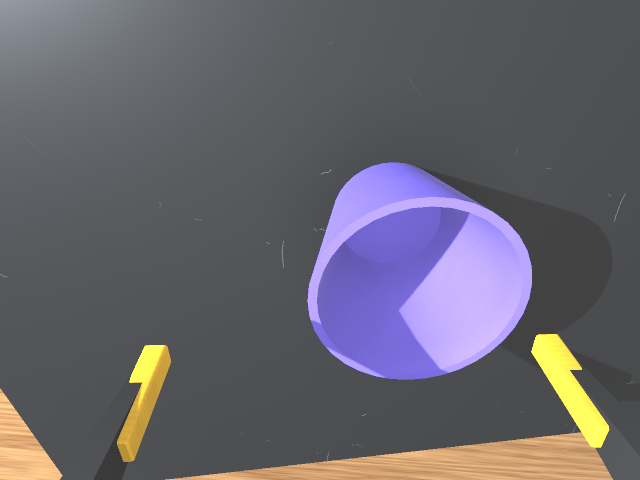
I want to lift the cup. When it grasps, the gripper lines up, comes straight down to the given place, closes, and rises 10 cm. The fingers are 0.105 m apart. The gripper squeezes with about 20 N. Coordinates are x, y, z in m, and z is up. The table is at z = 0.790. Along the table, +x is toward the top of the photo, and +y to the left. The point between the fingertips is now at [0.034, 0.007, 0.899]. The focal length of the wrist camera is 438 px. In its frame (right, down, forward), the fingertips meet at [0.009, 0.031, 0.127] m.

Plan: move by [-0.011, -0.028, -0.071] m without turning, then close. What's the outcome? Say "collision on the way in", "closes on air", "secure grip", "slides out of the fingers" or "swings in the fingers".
secure grip
